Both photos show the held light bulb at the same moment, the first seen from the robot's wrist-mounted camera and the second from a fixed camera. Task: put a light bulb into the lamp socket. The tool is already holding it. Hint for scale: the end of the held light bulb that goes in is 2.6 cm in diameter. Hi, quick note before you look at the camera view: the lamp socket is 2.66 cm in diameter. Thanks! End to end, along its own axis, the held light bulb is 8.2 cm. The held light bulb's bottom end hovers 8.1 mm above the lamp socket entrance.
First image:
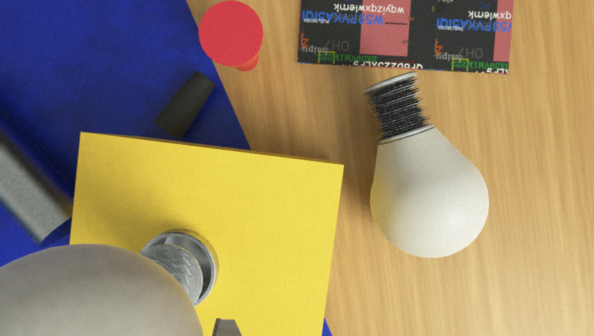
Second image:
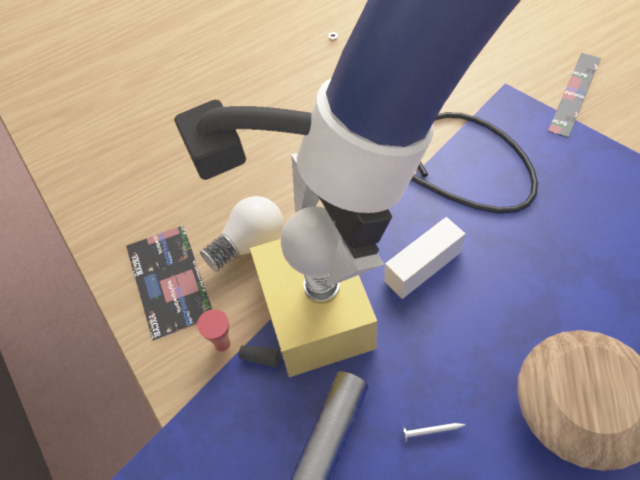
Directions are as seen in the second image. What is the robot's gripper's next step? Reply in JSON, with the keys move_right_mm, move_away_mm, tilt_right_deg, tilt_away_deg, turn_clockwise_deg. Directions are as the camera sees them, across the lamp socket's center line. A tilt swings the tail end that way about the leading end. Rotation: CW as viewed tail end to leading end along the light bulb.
{"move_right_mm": 0.0, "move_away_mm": 0.2, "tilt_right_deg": 0, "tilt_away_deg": 0, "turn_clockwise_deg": 0}
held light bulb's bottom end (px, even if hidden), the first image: (167, 279)
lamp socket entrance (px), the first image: (174, 272)
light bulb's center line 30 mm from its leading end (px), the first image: (130, 316)
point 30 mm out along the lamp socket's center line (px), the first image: (142, 304)
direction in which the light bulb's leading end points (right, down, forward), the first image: [0.00, -0.05, 1.00]
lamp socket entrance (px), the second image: (321, 283)
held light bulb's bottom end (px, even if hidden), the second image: (320, 279)
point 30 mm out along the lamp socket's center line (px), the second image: (319, 265)
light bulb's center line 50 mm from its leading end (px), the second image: (316, 246)
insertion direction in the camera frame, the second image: [0.06, 0.53, 0.85]
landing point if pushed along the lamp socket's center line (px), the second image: (321, 284)
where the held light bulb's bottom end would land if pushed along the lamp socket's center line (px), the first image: (174, 272)
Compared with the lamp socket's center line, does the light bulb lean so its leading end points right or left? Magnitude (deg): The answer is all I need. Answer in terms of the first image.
left, 0.2 deg
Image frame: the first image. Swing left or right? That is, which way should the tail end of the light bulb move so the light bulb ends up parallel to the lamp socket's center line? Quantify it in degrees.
left, 0.2 deg
